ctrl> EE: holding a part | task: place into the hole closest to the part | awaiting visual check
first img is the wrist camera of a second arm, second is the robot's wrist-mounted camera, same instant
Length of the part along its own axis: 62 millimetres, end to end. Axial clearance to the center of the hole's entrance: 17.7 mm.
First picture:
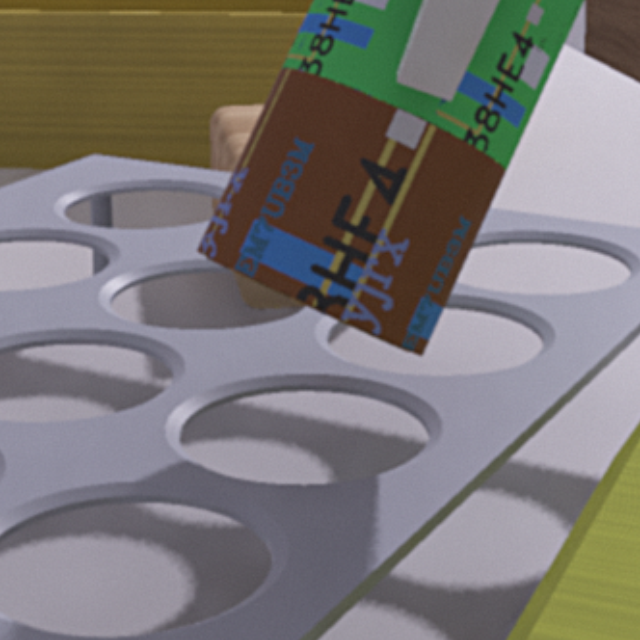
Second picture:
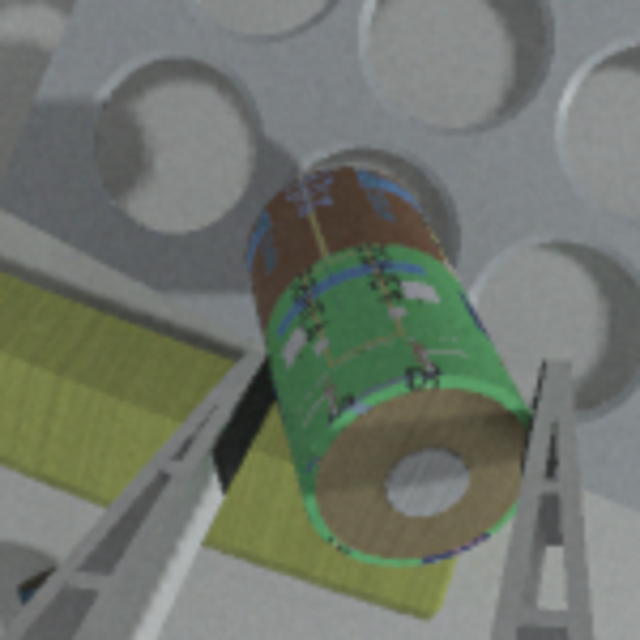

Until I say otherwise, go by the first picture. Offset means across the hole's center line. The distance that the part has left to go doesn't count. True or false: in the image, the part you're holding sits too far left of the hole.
False
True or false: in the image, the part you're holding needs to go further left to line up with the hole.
True
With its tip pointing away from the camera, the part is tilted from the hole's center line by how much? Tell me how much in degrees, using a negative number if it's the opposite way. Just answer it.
-18
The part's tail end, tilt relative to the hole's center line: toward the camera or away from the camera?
away
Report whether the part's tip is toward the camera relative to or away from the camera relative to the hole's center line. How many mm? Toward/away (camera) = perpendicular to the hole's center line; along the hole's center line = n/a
1.8 mm toward
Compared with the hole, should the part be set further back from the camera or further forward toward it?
Further back
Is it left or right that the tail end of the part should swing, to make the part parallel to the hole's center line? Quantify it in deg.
26° left
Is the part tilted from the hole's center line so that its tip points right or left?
left
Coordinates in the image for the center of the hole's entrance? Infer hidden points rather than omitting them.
[303, 424]
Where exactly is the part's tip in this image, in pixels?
[308, 305]
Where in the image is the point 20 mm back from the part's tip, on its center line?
[371, 168]
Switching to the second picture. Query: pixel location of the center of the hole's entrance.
[362, 237]
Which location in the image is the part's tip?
[338, 251]
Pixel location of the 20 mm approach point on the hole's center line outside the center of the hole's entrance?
[346, 248]
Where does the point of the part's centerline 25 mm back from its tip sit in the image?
[367, 330]
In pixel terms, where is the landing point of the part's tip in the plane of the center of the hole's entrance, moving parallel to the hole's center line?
[353, 242]
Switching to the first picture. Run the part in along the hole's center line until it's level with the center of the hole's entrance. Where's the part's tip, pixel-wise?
[309, 429]
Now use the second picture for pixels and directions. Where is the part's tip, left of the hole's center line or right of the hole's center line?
left
